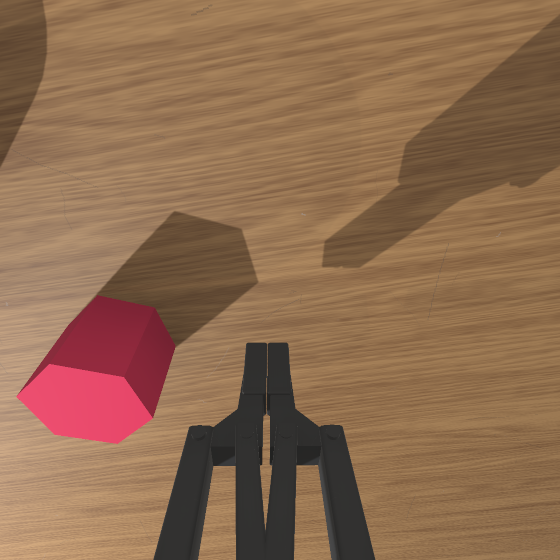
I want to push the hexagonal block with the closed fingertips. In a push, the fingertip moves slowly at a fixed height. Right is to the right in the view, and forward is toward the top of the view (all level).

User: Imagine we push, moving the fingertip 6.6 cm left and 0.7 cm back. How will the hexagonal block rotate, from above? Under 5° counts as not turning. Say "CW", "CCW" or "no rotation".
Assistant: CCW

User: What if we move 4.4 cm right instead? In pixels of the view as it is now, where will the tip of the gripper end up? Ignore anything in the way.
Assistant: (369, 352)

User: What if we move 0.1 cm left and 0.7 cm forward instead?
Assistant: (264, 342)
